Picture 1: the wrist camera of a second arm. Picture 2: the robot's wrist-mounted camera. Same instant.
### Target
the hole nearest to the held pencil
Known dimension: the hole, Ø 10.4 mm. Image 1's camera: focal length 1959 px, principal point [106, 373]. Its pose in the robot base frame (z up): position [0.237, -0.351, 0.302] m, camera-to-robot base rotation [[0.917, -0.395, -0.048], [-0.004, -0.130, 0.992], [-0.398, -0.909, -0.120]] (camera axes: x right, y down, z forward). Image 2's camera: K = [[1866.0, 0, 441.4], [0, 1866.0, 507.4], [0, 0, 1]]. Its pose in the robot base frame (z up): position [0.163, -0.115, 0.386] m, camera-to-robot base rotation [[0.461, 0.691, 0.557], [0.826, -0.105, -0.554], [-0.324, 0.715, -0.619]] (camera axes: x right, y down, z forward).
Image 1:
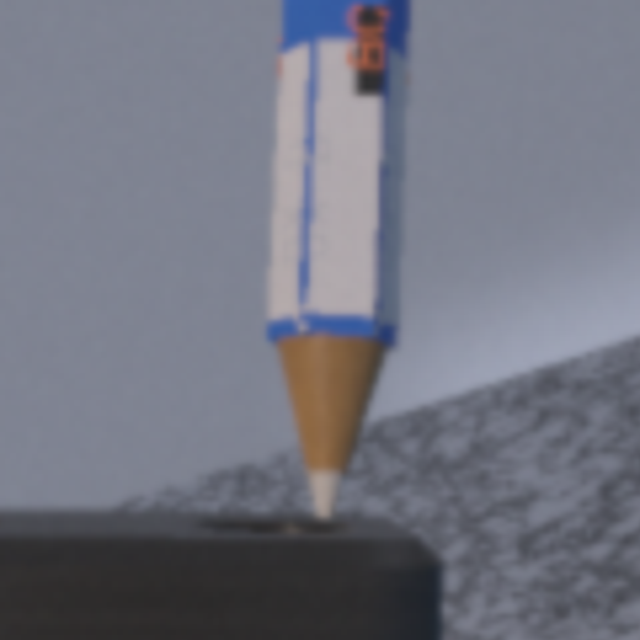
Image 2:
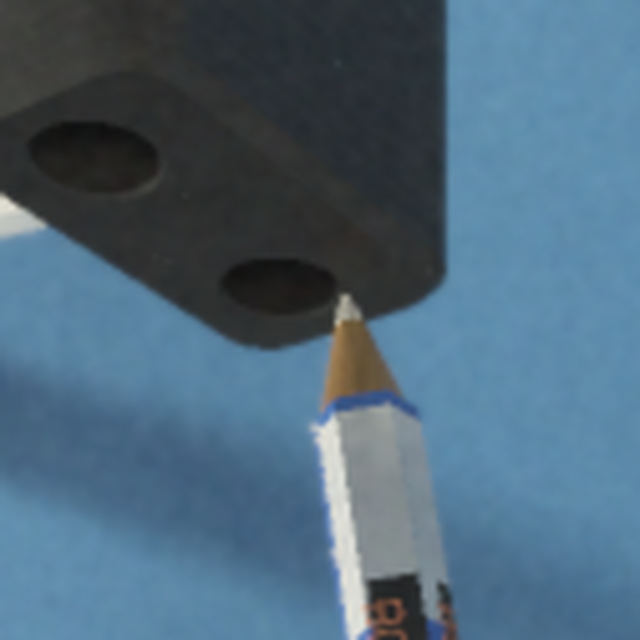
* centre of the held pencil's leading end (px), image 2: [345, 298]
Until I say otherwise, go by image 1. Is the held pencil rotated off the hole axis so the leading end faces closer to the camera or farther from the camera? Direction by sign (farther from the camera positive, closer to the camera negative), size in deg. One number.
-10
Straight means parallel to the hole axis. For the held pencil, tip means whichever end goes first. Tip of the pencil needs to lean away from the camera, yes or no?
Yes
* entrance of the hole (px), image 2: [280, 290]
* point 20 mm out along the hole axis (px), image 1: [278, 234]
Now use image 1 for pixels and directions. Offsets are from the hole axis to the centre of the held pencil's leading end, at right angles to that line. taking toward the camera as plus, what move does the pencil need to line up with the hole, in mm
+4.8 mm
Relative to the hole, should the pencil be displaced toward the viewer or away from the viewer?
Toward the viewer
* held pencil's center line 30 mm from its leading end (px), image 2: [394, 597]
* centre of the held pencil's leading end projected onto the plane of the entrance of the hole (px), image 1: [325, 521]
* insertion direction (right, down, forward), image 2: [0.00, -0.92, 0.40]
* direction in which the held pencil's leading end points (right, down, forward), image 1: [-0.06, 0.99, -0.16]
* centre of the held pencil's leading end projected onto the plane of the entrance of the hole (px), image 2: [345, 296]
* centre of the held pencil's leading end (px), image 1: [325, 517]
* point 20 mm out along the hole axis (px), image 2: [271, 492]
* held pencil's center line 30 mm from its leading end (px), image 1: [342, 110]
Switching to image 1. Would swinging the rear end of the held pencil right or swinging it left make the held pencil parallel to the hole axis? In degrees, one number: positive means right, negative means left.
-2
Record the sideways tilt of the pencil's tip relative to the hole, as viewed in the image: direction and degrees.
Left, 2°
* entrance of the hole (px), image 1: [274, 525]
